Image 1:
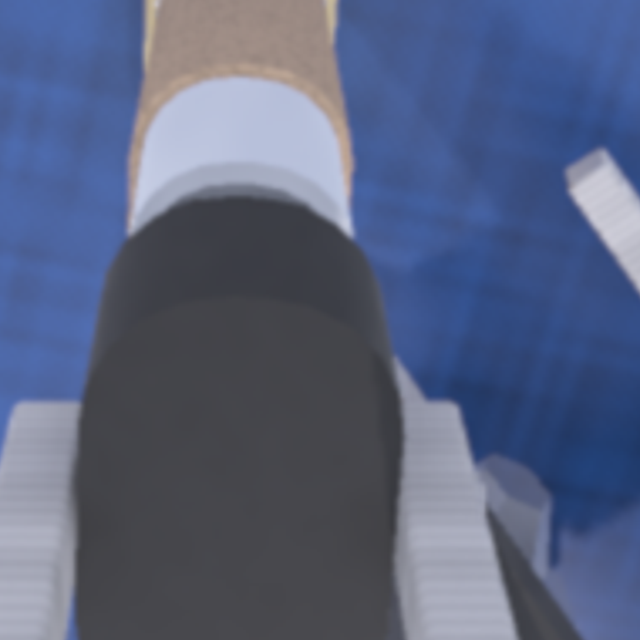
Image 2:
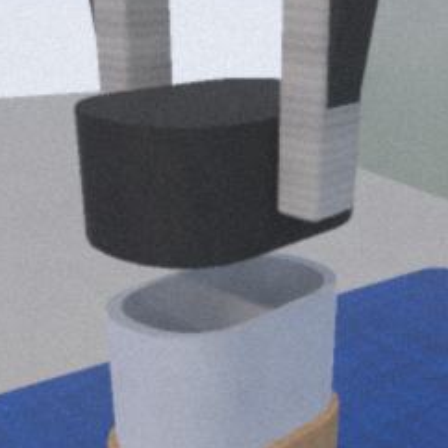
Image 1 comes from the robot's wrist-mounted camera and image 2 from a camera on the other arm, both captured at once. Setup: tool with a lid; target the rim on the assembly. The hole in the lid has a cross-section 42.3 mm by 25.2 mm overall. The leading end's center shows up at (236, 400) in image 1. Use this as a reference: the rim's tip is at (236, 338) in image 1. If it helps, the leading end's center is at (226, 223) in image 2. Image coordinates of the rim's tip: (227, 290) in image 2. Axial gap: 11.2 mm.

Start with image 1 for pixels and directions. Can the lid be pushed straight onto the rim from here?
Yes. It's lined up and straight, so guide it straight on.
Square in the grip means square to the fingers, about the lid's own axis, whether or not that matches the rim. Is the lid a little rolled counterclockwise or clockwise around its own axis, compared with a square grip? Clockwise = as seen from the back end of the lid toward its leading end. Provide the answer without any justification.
clockwise
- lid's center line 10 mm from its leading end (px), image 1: (236, 465)
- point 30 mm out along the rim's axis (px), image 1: (235, 532)
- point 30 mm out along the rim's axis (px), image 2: (224, 96)
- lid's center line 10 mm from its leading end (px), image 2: (226, 158)
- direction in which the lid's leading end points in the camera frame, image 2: [-0.04, 0.88, 0.48]
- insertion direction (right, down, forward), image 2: [-0.03, 0.88, 0.48]
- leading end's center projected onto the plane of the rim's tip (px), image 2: (227, 290)
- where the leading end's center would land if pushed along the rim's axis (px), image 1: (236, 337)
